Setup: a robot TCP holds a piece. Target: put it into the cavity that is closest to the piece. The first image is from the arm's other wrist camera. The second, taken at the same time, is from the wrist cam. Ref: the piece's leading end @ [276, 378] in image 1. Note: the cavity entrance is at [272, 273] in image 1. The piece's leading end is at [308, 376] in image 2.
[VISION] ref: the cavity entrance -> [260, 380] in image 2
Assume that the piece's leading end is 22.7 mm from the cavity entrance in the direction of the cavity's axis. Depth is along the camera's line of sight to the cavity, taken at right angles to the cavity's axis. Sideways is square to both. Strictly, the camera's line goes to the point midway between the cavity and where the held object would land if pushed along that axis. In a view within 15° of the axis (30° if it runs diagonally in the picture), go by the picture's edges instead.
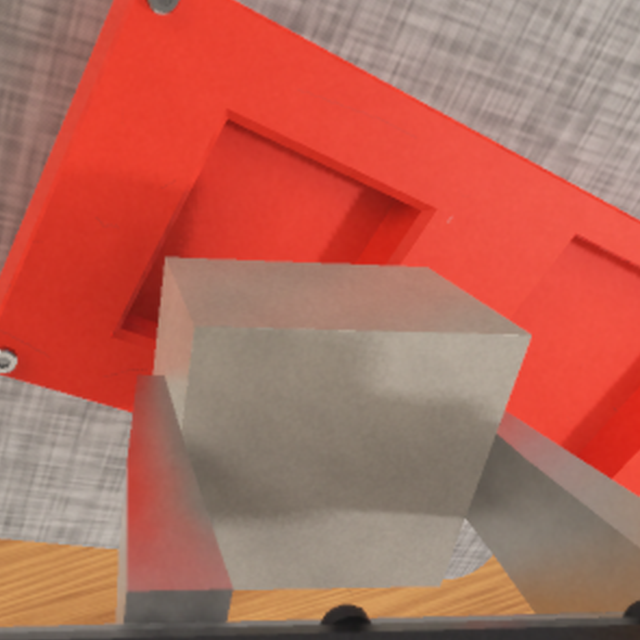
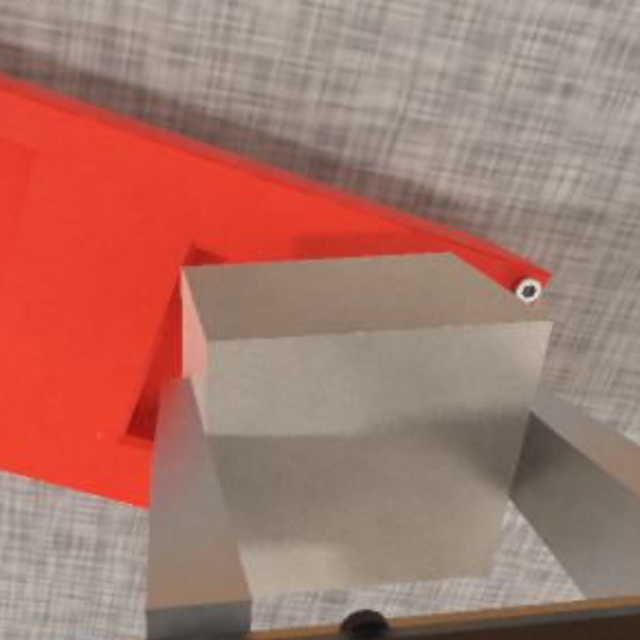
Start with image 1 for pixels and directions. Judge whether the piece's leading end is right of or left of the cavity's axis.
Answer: left
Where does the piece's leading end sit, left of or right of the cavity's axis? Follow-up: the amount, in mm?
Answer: left, 13.5 mm
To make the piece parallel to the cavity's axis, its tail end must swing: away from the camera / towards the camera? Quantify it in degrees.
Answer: away, 4 degrees
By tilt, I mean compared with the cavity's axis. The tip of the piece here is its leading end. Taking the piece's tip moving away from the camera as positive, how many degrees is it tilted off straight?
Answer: 4°
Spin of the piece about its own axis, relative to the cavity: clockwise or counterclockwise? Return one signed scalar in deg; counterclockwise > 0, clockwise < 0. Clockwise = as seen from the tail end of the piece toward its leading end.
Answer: 20
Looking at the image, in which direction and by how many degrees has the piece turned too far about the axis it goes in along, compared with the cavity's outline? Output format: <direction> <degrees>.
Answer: counterclockwise 20
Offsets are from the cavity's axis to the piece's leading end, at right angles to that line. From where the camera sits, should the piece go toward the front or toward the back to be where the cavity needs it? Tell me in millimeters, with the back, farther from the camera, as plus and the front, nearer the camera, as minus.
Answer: -7.5 mm
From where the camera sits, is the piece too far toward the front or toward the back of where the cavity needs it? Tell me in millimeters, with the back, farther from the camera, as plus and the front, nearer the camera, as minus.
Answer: +7.5 mm
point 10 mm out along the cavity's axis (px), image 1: [289, 292]
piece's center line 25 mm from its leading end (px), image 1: [323, 456]
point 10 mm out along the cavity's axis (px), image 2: [268, 401]
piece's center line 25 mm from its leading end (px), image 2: [354, 456]
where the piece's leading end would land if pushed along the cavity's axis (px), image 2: [283, 328]
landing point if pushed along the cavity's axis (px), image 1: [242, 325]
